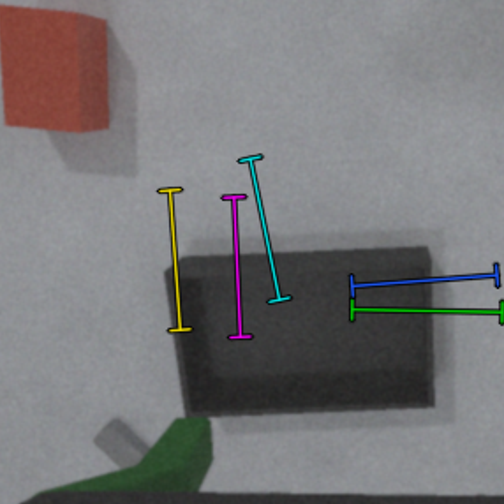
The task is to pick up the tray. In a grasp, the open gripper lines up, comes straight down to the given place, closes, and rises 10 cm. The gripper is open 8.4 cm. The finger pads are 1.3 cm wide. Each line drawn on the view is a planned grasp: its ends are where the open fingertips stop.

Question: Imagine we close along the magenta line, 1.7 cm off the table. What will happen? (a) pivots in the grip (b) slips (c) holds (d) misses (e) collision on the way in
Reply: c
